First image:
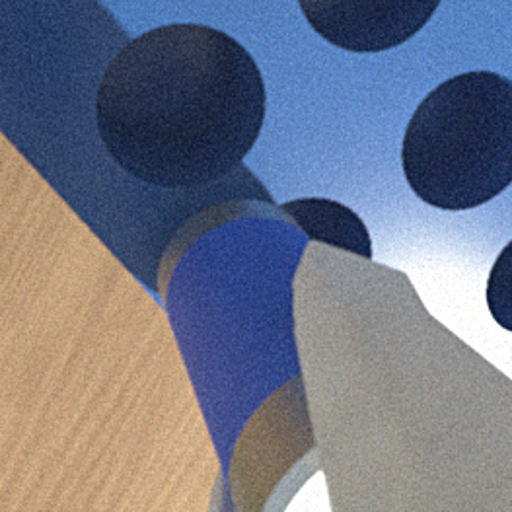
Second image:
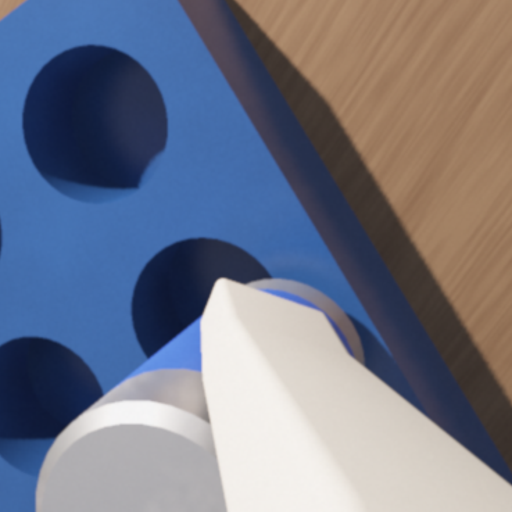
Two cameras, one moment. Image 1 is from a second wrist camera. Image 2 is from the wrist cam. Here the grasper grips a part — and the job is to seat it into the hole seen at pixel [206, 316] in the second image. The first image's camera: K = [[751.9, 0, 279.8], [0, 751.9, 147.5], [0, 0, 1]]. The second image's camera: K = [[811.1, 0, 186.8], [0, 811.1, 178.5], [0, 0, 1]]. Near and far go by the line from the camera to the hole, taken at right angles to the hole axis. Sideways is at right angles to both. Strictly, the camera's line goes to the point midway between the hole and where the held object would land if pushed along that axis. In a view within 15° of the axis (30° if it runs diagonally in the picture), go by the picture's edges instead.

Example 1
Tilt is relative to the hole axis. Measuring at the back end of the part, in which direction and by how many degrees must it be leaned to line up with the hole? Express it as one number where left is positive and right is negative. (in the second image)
-2°

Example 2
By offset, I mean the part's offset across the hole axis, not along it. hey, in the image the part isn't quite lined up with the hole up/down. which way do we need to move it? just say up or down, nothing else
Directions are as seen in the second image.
up

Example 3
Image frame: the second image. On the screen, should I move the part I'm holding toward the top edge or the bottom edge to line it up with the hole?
top

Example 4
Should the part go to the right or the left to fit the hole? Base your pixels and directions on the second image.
It should go to the left.
